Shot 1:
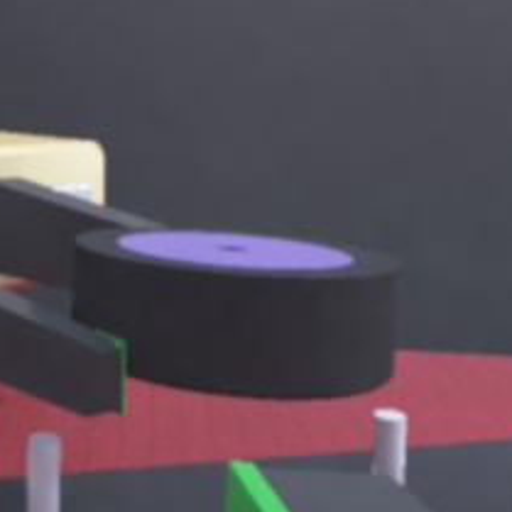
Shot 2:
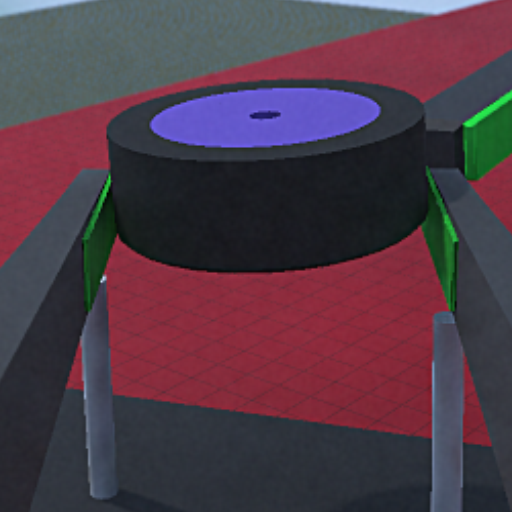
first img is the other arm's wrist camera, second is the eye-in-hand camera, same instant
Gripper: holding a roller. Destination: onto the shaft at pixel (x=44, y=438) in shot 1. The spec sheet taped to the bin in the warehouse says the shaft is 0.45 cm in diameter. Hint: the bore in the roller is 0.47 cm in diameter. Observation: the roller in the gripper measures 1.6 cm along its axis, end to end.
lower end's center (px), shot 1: x=226, y=354
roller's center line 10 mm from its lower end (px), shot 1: x=229, y=288
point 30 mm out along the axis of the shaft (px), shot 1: x=47, y=237
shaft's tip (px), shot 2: x=448, y=317
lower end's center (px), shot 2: x=272, y=217
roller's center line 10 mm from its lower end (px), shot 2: x=267, y=154
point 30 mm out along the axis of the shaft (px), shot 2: x=451, y=116
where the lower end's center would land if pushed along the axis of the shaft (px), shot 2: x=273, y=292
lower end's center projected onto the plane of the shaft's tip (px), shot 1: x=223, y=432
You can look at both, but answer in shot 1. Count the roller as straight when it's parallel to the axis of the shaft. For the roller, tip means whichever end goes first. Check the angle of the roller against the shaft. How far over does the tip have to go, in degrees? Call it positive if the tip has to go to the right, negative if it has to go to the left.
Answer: +2°
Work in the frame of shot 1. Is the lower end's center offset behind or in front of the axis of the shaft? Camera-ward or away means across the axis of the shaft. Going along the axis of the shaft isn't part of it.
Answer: behind
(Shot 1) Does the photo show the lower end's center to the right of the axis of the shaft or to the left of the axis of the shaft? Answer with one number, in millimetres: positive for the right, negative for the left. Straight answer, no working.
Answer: 26
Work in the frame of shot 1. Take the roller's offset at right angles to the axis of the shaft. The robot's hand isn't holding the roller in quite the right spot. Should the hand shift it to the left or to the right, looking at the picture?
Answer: It should shift it to the left.
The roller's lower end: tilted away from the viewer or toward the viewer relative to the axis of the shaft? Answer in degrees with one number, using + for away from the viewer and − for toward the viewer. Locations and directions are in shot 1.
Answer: -2
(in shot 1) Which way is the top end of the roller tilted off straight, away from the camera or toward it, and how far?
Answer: Away from the camera, 2 degrees
